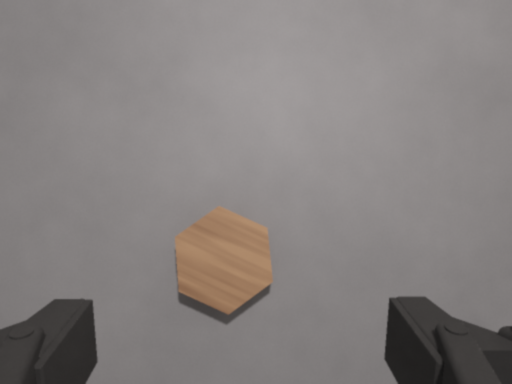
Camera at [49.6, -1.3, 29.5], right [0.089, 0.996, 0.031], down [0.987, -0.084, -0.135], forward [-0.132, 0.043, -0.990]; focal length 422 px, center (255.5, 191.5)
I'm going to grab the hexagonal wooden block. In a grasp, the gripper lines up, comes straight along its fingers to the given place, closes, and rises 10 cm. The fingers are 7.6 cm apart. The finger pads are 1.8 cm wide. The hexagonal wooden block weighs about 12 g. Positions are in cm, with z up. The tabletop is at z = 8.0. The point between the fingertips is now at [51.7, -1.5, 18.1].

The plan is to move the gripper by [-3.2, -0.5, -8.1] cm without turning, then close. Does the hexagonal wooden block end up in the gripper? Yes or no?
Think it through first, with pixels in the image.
Open fingertips: [142, 227] and [306, 227]
Their height above the table: 2.0 cm
Way in: clear.
Between the pads: nothing. They close 0.5 cm short of it.
Answer: No
